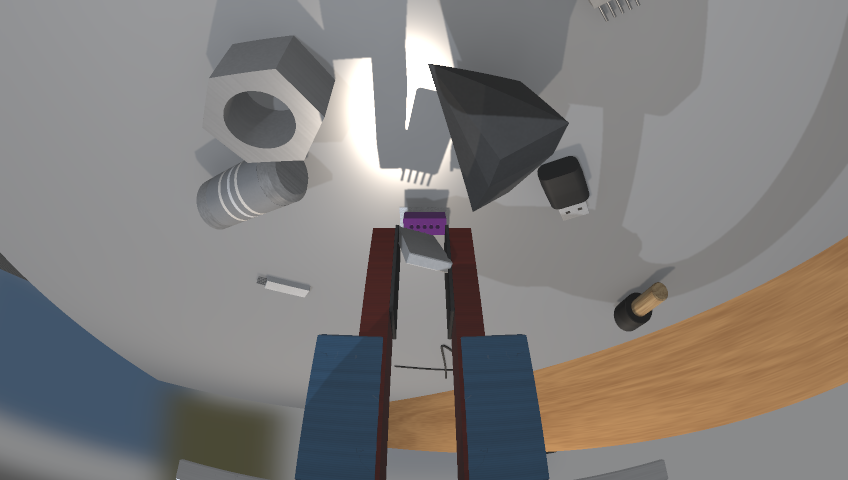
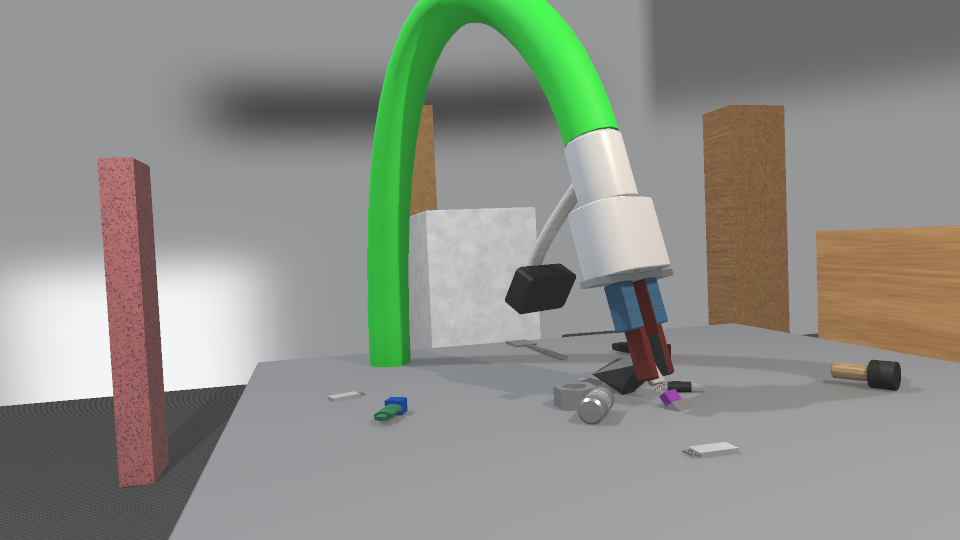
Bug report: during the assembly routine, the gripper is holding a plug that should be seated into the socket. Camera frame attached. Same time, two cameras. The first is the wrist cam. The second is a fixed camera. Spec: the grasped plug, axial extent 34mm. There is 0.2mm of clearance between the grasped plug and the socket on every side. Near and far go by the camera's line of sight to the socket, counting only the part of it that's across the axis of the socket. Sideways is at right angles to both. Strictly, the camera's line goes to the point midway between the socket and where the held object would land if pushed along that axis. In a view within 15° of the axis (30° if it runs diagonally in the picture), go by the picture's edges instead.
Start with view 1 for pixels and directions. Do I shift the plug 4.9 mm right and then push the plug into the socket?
No. Tilt the plug's tail end 10° left, pivoting on its tip. Twist it 18° counterclockwise, as seen from its tail end. Then make that move, and slide it straight in.

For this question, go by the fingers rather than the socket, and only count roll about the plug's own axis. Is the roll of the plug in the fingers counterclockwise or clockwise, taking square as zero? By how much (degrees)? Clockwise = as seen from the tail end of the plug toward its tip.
Clockwise, 18°

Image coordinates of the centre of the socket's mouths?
[424, 226]

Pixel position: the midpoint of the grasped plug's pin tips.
[412, 230]

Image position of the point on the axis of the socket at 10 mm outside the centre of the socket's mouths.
[424, 234]

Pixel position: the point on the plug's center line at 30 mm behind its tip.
[427, 259]

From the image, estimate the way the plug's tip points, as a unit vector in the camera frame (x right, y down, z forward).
[-0.18, -0.31, 0.93]

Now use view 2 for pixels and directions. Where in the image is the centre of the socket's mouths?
[666, 392]

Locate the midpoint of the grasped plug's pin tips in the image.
[661, 389]

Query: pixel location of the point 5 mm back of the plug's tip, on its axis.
[658, 384]

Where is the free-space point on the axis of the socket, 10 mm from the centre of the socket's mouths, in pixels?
[659, 382]

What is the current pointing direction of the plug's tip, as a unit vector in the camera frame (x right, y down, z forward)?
[0.34, 0.75, -0.56]

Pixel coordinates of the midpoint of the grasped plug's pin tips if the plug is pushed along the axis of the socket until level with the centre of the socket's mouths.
[664, 393]

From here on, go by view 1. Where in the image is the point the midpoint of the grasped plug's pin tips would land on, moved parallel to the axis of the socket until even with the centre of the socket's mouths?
[412, 227]
